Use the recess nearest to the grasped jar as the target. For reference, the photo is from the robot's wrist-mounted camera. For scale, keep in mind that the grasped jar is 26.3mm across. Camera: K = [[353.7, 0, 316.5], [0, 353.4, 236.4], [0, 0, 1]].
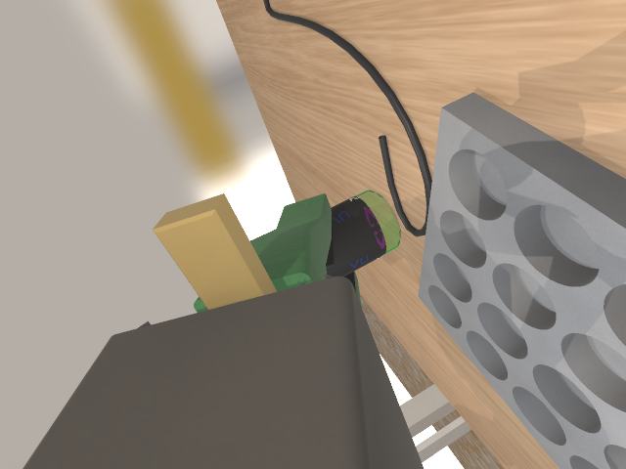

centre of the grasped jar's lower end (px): [384, 217]
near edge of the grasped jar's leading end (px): [394, 211]
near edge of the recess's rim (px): [499, 173]
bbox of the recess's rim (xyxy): [448, 149, 506, 220]
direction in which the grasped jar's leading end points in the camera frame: [0.88, -0.44, 0.18]
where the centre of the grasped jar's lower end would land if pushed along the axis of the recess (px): [471, 172]
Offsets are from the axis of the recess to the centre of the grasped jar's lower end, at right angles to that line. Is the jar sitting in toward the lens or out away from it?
in
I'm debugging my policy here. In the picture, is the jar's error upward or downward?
Upward
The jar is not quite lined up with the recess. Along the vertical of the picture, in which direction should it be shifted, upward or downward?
Downward
